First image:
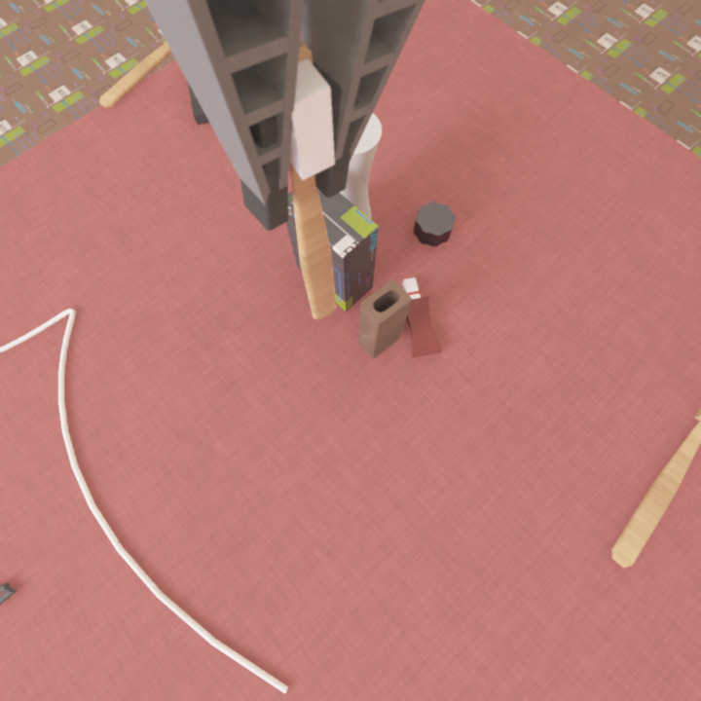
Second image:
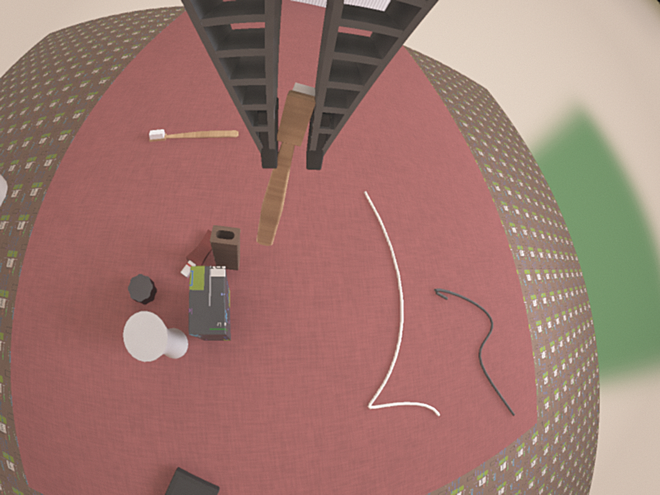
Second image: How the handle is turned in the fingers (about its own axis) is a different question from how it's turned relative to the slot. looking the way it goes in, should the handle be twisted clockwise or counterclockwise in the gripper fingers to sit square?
counterclockwise
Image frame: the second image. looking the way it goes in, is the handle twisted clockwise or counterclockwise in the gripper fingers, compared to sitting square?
clockwise
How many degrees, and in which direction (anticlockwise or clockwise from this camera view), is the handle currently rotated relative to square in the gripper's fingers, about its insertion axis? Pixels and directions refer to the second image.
9°, clockwise
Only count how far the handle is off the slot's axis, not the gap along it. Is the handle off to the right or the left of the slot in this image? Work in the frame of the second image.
The right
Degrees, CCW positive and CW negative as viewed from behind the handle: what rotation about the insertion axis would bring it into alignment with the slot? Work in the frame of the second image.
6°
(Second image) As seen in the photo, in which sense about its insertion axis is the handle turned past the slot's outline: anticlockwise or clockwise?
clockwise
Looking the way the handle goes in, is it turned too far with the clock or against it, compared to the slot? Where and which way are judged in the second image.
With it
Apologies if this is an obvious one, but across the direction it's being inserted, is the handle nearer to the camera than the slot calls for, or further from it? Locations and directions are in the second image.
nearer
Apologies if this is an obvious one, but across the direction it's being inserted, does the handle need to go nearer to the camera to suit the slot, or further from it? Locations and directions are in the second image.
further
